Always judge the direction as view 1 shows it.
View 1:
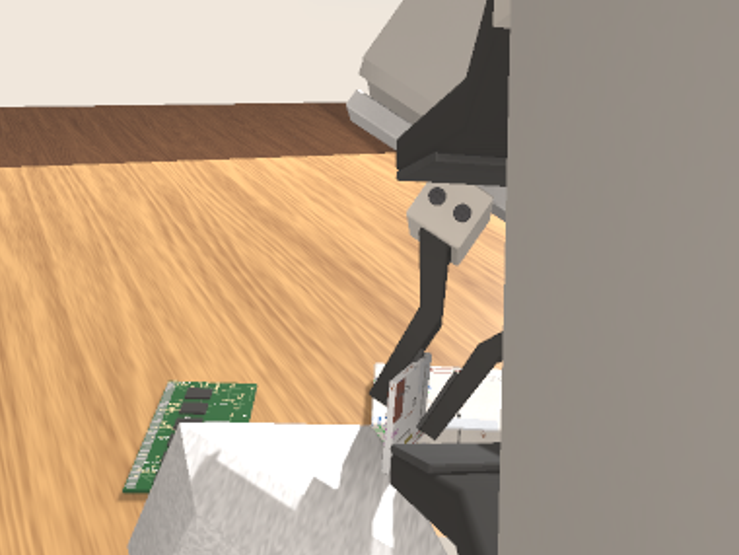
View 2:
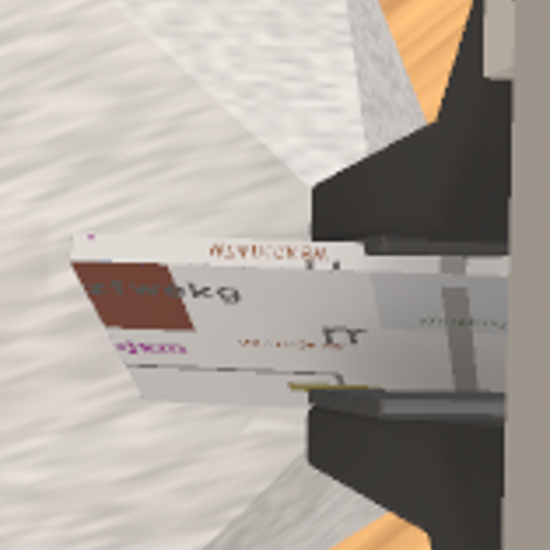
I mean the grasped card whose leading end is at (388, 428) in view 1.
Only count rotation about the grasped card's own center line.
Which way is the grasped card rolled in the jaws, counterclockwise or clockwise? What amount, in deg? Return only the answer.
26 deg counterclockwise
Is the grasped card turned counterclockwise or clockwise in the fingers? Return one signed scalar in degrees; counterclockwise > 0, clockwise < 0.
26
